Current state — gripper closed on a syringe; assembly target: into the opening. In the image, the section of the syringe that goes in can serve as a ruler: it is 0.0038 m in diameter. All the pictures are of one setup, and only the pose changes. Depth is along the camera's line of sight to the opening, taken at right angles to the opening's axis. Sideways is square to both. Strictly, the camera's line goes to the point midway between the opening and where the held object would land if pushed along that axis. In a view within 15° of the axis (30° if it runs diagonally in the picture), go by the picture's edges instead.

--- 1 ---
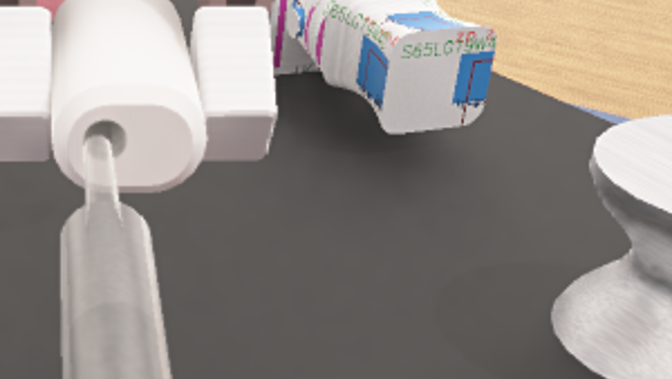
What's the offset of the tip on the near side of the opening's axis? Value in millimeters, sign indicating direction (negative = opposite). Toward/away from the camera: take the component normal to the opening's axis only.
3
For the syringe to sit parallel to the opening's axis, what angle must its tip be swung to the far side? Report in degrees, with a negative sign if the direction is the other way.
-1
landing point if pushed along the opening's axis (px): [95, 120]
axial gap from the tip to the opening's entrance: 8 mm

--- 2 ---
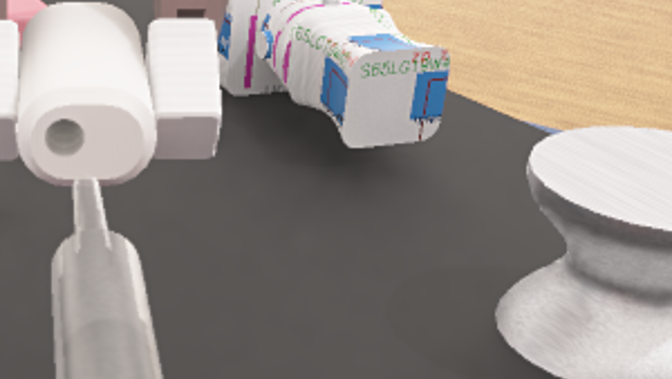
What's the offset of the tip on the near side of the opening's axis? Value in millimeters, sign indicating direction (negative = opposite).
4
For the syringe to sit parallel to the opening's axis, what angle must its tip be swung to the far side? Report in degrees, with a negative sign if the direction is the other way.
-4
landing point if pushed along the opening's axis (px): [81, 107]
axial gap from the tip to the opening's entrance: 25 mm

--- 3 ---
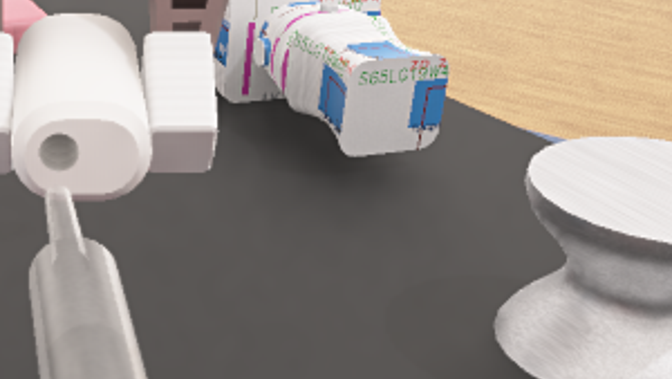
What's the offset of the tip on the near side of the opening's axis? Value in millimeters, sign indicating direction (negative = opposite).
4
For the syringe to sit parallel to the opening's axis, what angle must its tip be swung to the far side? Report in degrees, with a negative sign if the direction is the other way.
-5
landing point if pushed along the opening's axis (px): [56, 123]
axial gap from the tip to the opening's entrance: 23 mm

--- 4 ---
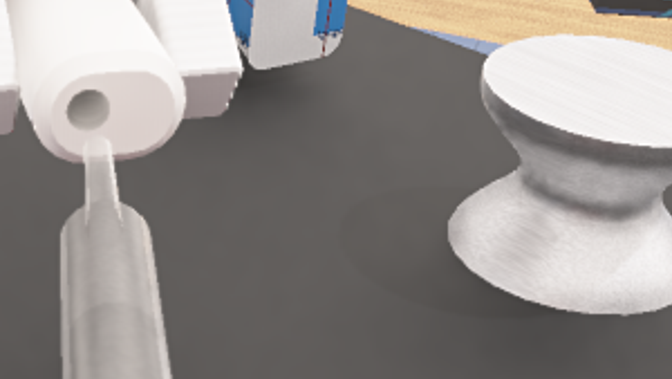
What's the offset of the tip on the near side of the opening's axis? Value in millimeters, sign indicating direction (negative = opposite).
-1
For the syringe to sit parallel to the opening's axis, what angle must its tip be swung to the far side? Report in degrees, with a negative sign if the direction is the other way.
-8
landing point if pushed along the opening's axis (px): [83, 119]
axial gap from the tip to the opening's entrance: 7 mm

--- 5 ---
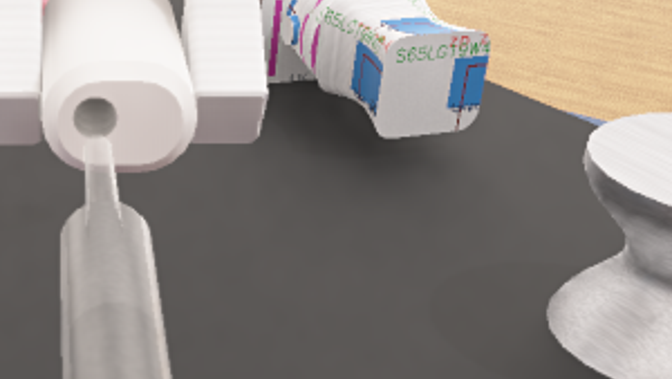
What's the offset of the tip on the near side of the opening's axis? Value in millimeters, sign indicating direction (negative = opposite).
0
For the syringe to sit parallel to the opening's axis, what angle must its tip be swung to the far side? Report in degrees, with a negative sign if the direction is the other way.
0
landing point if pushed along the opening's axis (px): [95, 118]
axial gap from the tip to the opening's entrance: 9 mm

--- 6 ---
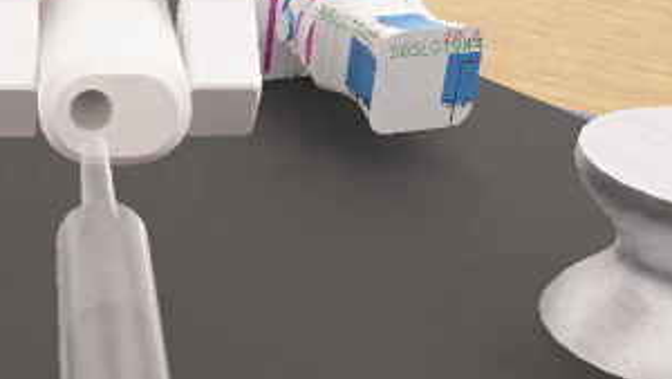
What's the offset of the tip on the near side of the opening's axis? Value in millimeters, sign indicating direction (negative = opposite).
0
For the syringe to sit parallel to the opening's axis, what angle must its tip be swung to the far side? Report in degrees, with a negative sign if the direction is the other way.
0
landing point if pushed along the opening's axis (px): [90, 110]
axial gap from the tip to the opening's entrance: 12 mm

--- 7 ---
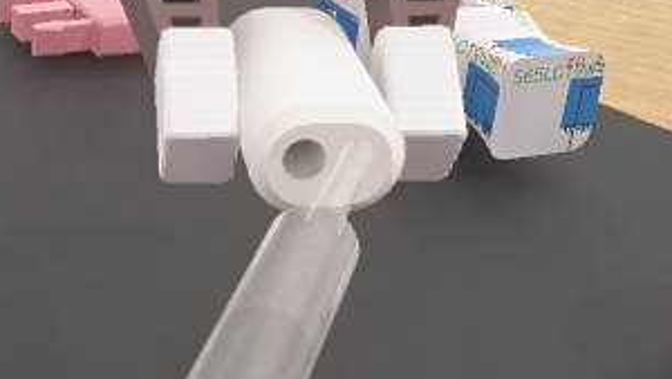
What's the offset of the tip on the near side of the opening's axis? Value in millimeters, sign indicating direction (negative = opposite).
3
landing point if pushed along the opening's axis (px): [342, 117]
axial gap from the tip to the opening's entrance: 10 mm
